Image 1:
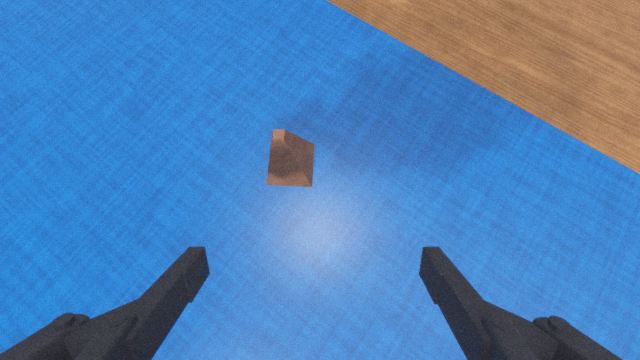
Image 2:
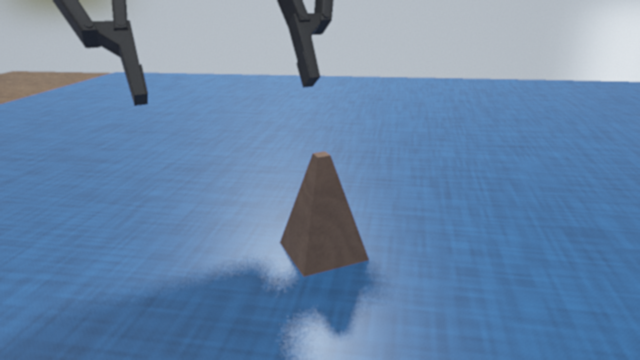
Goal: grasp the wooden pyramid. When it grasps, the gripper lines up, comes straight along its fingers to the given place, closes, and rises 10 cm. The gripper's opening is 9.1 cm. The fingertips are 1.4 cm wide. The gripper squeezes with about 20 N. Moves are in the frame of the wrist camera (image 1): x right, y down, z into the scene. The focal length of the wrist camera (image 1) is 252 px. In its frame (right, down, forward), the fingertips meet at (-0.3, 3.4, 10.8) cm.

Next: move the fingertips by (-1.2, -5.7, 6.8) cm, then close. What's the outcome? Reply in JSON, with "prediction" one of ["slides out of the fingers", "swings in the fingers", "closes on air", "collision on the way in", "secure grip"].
{"prediction": "secure grip"}

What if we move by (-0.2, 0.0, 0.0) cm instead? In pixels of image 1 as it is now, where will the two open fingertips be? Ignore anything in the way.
(203, 260) and (416, 260)
